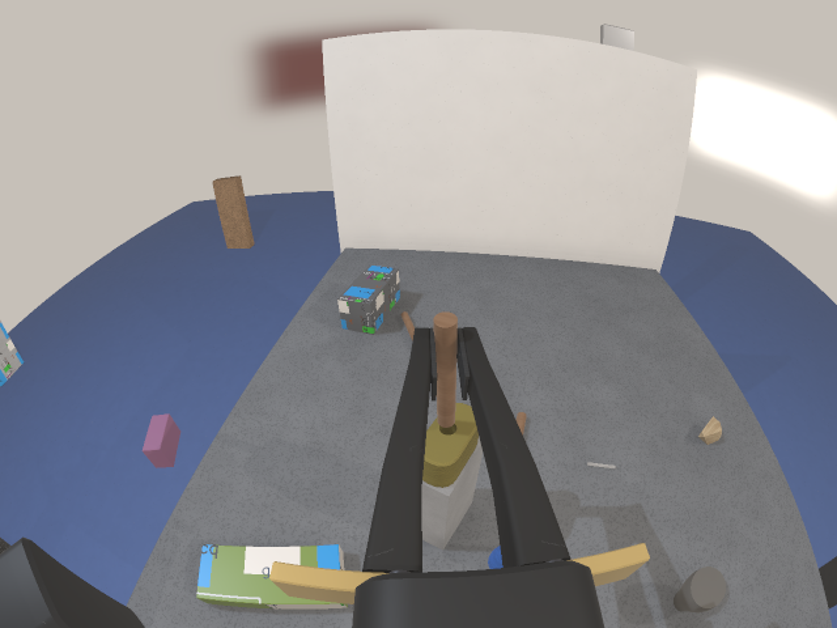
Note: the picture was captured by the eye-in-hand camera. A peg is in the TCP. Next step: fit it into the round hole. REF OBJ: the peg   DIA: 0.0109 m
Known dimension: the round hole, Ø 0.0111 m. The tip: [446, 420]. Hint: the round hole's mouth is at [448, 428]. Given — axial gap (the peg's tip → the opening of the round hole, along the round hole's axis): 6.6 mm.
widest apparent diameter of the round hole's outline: 18 px
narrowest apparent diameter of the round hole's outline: 14 px
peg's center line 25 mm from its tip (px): [446, 395]
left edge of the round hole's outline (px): [439, 427]
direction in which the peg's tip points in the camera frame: [0.06, 0.76, 0.64]
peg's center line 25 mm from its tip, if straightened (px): [447, 392]
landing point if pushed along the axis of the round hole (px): [445, 426]
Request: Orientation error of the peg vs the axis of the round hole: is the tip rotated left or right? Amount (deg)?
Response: 2° right
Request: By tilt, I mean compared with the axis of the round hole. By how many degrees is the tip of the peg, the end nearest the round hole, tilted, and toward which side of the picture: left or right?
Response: 2° to the right
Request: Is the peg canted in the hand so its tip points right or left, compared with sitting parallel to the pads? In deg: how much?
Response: 3° right
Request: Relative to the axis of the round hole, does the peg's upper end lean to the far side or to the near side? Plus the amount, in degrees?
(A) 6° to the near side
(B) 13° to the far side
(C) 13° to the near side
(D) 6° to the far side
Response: A
